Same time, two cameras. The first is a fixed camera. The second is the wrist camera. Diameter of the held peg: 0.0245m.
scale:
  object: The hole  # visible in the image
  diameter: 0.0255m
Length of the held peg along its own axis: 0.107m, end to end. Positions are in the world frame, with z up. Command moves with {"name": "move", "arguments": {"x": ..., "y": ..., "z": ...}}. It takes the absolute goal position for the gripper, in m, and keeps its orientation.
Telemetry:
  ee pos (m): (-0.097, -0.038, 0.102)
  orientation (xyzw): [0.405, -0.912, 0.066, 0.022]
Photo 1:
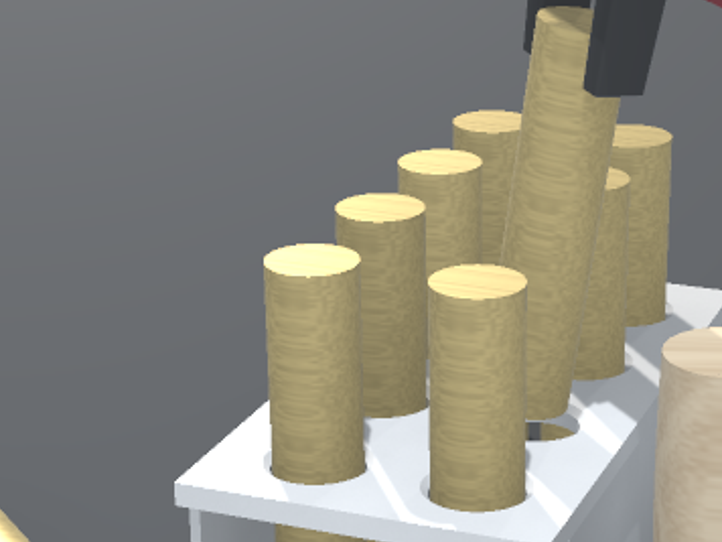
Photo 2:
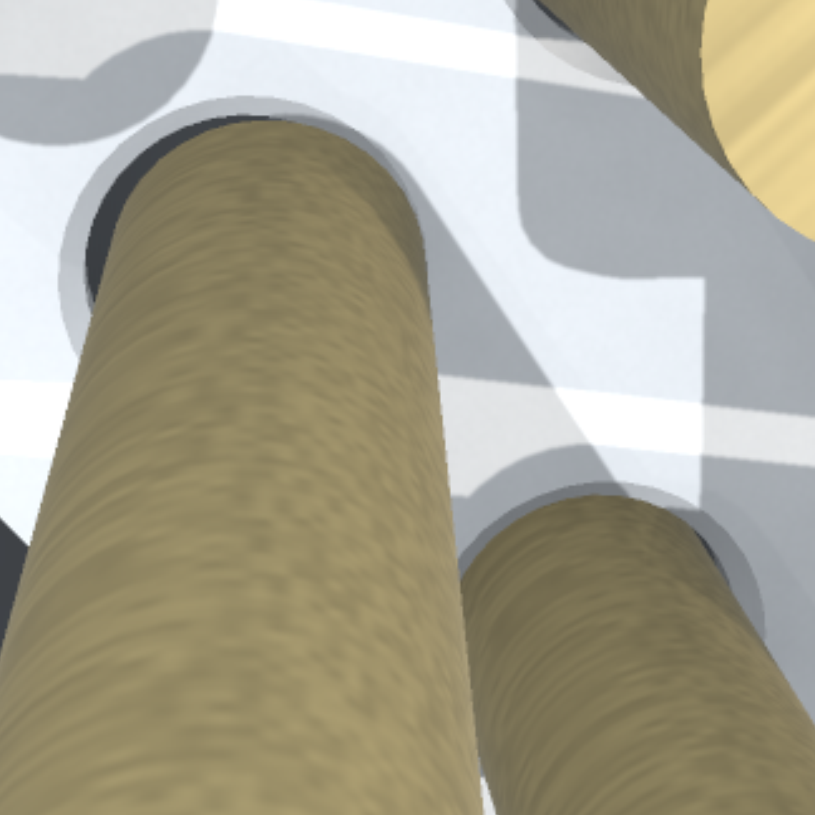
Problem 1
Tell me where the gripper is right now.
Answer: (-0.097, -0.038, 0.102)

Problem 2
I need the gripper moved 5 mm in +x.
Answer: {"name": "move", "arguments": {"x": -0.092, "y": -0.038, "z": 0.102}}
